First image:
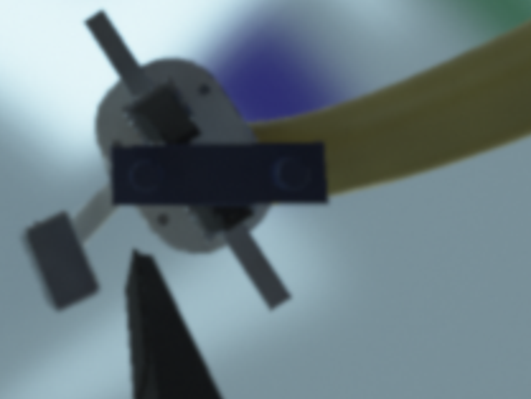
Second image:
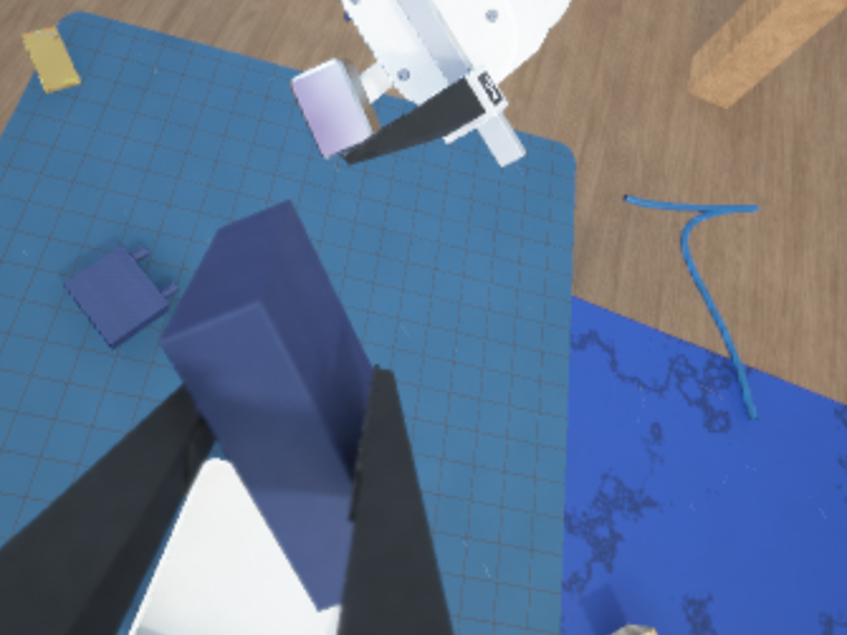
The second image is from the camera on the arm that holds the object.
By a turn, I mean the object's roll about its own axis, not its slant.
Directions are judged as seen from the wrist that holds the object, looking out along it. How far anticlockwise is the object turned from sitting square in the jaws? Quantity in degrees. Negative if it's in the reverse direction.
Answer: 31
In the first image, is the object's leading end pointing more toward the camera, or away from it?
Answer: toward
